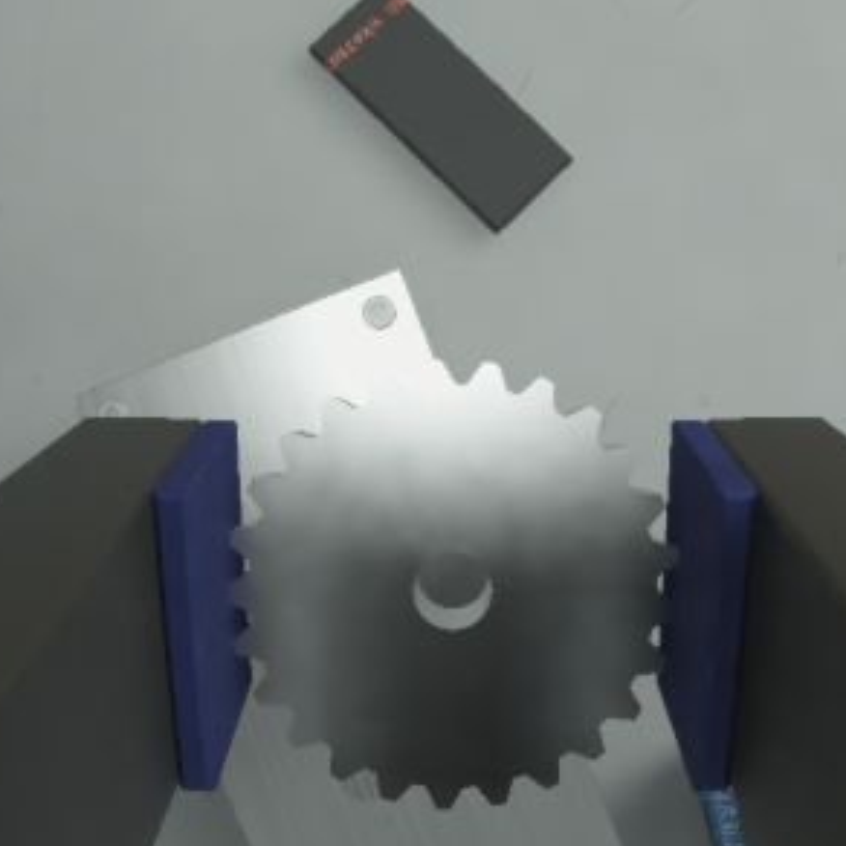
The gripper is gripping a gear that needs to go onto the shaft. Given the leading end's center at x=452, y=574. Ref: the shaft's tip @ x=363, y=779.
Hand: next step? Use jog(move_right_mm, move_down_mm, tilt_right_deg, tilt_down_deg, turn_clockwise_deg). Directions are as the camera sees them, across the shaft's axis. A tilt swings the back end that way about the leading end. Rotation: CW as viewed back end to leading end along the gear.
jog(-9.8, 27.3, 0, -1, 0)

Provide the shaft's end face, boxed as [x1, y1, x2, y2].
[340, 757, 387, 801]

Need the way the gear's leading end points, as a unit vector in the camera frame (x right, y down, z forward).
[0.00, 0.06, 1.00]

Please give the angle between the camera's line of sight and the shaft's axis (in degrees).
17

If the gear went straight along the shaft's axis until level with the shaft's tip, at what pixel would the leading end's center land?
x=453, y=535
